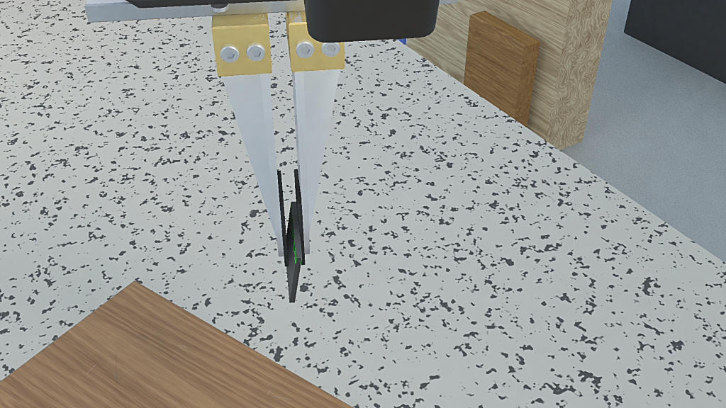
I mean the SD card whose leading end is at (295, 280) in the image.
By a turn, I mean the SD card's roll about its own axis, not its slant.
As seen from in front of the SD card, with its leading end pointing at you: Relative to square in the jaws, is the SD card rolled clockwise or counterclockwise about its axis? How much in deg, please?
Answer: clockwise, 9°
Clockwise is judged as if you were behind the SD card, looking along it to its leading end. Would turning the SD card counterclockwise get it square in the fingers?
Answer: no
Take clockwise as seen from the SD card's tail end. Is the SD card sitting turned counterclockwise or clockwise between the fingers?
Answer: counterclockwise
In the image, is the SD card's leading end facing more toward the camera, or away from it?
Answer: toward
